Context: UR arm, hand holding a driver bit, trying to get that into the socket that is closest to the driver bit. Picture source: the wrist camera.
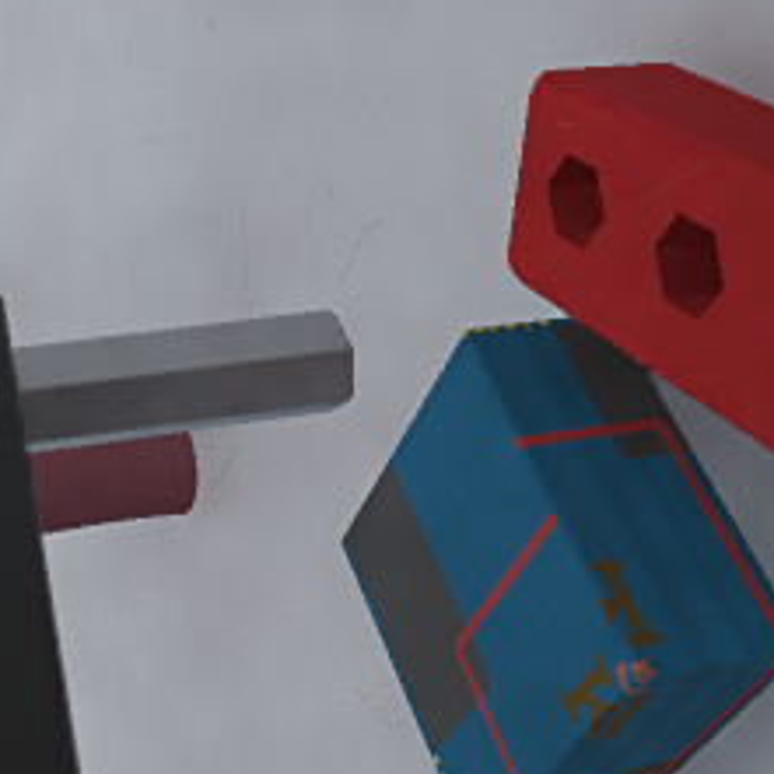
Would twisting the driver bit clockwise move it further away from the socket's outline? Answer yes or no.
Yes
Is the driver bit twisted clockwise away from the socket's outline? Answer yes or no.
Yes
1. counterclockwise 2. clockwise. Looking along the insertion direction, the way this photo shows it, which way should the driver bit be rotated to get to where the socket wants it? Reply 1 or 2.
1
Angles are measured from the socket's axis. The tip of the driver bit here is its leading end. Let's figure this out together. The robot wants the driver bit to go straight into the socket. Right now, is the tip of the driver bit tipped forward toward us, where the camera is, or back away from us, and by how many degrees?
Forward toward us, 4 degrees.
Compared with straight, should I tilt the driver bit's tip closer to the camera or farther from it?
Farther from the camera.
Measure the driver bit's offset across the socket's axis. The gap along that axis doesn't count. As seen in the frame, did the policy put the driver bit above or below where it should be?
Below
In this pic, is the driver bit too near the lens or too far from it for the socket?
Too far
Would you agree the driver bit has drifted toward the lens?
No
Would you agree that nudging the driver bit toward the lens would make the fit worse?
No
